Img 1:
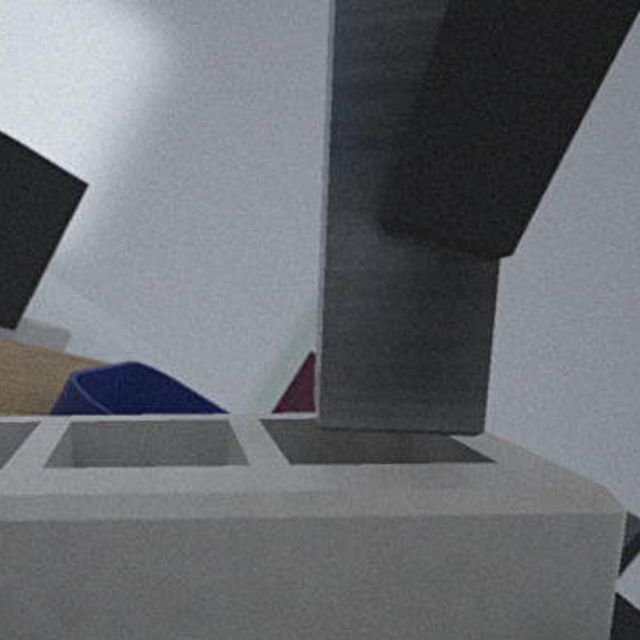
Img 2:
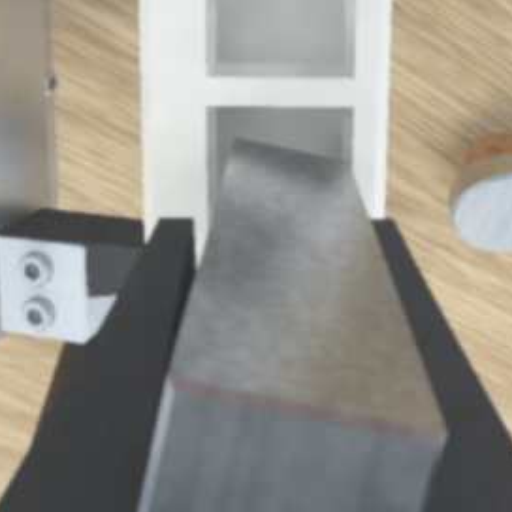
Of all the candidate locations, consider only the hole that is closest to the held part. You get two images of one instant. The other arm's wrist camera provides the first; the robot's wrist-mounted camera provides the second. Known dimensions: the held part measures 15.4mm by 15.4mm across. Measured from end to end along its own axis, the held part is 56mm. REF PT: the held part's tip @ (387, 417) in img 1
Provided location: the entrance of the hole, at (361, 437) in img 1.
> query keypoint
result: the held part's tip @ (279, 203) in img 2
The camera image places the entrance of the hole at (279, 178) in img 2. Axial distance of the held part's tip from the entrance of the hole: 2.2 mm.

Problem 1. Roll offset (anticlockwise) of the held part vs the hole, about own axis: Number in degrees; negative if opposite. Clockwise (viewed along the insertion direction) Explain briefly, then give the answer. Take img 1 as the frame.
Across its tip, its midline runs from (320, 415) to (457, 420)
Matched to the hole, that would run from (322, 418) to (452, 416)
So it's rolled about 12° clockwise
Final answer: -12
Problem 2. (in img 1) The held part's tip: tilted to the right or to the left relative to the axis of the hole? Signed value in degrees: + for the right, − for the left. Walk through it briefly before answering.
Tip at (387, 417)
30 mm back along its center line: (405, 125)
If it were straight, that would be at (405, 125)
The difference has a component of 0.4 px to the right
At about 10.68 px/mm, that's 0.4 / 10.68 = 0.0 mm
Its back end leans asin(0.0 / 30) = 0° that way
Final answer: 0
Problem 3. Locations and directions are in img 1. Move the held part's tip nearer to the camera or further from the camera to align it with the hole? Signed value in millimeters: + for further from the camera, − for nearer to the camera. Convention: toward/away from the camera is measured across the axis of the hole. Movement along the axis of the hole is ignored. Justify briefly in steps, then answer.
Img 1: tip at (387, 417), hole at (361, 437)
Img 2: tip at (279, 203), hole at (279, 178)
Let g be the gap along the axis, d the offset away from img 1's camera, and s the offset to the right in img 1
s ≈ 2.6 mm
In img 1 it looks 2.4 mm out along the axis: 0.97 g + 0.24 d = 2.4
In img 2 it looks 0.0 mm across the axis (right is positive): 0.94 d - 0.34 s = 0.0
Solving: g = 2.2 mm, d = 0.9 mm
Final answer: -0.9
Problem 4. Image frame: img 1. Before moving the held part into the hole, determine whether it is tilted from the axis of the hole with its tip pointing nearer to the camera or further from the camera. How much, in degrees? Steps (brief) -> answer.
If it were straight, the held part would be seen about 78° from end-on
It's seen about 78° from end-on
Its back end leans 78 - 78 = 0°
Final answer: 0°
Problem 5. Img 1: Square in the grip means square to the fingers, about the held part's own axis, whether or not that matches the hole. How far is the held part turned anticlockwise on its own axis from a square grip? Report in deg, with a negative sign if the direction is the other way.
-12
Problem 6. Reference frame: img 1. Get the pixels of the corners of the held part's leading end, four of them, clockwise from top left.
(318, 402), (442, 406), (476, 436), (323, 430)
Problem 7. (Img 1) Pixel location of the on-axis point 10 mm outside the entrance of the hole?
(366, 347)
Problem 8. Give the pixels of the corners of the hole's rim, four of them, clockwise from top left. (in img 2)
(206, 105), (354, 106), (350, 248), (207, 246)
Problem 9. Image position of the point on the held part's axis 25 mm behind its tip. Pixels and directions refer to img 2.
(278, 286)
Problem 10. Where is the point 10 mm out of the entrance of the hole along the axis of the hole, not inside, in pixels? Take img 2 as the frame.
(279, 202)
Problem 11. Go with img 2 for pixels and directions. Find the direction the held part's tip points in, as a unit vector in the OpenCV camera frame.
[0.00, -0.16, 0.99]
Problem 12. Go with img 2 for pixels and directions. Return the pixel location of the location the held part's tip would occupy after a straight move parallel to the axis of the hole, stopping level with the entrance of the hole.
(279, 197)
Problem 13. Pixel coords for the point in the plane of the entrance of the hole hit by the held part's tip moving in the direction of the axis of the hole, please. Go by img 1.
(386, 437)
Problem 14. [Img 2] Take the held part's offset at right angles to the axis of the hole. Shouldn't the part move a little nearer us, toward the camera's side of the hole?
Yes
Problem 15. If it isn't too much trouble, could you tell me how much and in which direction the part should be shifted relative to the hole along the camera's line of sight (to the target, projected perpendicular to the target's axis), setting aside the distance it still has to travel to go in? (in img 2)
2.8 mm toward the camera
